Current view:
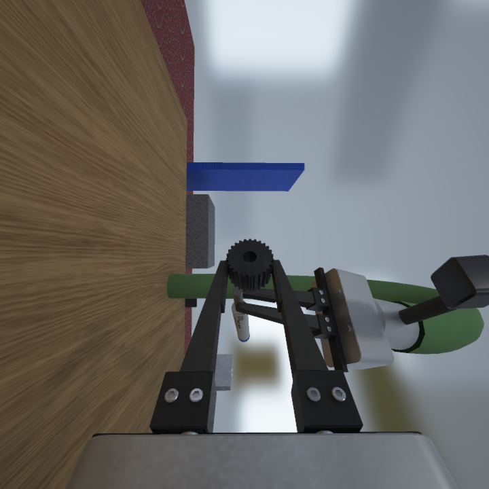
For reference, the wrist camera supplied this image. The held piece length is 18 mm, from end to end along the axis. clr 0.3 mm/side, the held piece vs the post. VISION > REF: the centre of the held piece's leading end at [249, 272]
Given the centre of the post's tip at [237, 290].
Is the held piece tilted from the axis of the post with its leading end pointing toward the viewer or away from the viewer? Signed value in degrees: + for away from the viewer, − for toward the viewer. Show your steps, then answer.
If it were straight, the held piece would be seen about 29° from end-on
It's seen about 32° from end-on
Its rear end leans 32 - 29 = 3° away from the viewer, so its leading end points toward the viewer
Answer: -3
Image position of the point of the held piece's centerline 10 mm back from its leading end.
[249, 264]
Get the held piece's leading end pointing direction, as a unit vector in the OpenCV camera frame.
[0.02, 0.63, 0.78]
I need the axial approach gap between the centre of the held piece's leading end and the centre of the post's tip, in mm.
26.3 mm
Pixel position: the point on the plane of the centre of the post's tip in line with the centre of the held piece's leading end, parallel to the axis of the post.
[250, 289]
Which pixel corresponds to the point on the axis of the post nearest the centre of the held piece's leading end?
[234, 274]
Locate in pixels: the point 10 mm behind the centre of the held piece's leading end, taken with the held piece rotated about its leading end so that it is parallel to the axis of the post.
[249, 264]
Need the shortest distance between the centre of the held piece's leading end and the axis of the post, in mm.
10.0 mm
